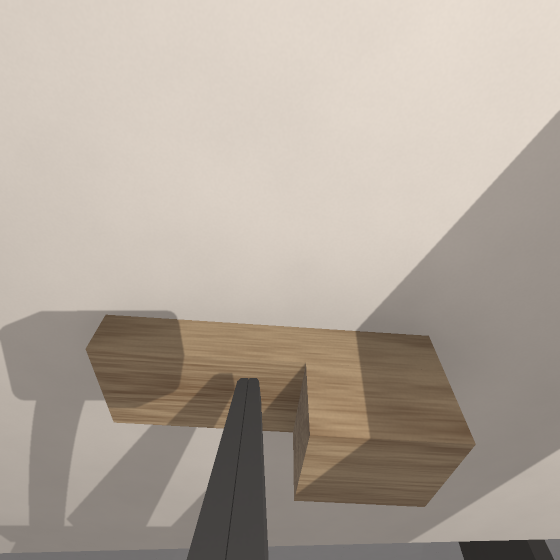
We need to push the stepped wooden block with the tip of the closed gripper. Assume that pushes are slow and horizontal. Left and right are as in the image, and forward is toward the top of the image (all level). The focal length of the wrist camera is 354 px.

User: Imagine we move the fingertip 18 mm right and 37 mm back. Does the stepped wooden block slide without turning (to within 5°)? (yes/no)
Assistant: yes

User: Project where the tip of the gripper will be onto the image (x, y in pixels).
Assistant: (310, 454)
